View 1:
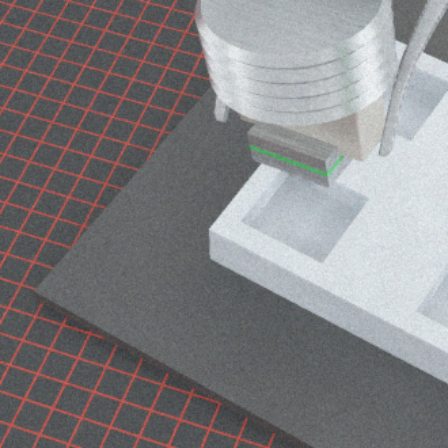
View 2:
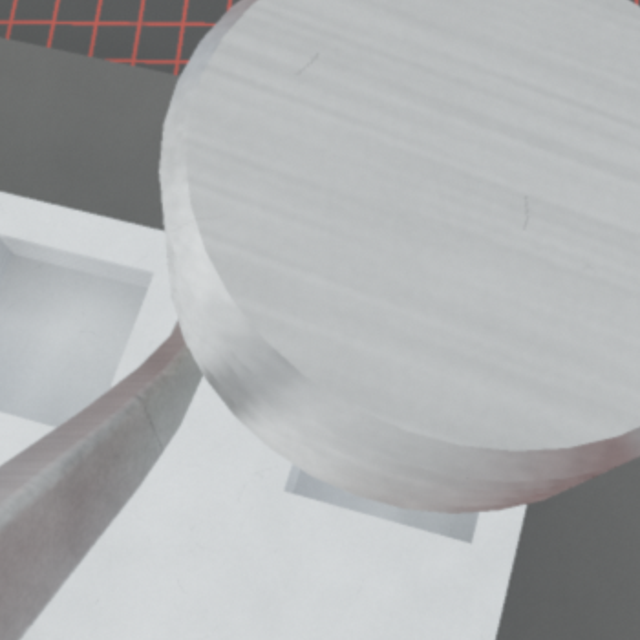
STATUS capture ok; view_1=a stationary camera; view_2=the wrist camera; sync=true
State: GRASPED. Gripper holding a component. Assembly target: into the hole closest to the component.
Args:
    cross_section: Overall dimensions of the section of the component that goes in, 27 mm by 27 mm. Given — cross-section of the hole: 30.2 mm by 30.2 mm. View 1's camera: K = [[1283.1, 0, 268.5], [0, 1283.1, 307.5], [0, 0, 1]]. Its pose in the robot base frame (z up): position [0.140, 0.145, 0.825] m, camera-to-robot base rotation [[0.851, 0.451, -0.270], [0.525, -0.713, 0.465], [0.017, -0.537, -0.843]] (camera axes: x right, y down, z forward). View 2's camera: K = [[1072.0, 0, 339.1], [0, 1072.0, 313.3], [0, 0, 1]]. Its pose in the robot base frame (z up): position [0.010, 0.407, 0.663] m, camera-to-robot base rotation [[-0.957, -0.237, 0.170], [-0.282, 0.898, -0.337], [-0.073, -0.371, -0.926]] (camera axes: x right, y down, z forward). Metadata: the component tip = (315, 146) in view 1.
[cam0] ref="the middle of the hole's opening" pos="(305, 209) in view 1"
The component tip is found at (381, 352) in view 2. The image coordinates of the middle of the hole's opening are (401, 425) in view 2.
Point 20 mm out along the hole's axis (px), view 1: (308, 170)
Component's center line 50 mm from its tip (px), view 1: (292, 11)
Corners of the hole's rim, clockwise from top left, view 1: (289, 158), (369, 198), (322, 263), (239, 221)
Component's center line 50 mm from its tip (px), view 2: (472, 198)
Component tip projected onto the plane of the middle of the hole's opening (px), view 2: (388, 421)
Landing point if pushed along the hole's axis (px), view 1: (310, 212)
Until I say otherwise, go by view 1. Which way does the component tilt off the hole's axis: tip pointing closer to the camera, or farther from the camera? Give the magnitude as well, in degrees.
Closer, 6 degrees
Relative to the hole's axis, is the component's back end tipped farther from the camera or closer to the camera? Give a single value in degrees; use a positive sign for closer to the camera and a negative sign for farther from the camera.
-6
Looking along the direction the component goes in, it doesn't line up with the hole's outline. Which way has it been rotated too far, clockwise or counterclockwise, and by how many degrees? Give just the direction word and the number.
clockwise 2
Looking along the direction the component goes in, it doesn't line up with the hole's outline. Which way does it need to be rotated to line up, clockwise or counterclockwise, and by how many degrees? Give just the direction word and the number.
counterclockwise 2
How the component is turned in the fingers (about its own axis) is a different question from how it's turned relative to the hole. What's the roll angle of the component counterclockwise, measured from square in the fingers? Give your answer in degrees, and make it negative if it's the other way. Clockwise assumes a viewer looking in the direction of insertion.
-19
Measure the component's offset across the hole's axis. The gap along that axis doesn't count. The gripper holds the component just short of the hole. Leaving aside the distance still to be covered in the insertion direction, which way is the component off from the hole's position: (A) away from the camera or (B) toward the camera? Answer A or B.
B
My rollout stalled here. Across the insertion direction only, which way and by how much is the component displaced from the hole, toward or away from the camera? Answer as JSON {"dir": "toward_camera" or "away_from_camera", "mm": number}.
{"dir": "toward_camera", "mm": 1.1}
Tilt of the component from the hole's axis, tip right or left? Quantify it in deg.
Right, 10 degrees
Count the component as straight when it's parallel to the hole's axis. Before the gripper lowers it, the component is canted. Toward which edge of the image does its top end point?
Left
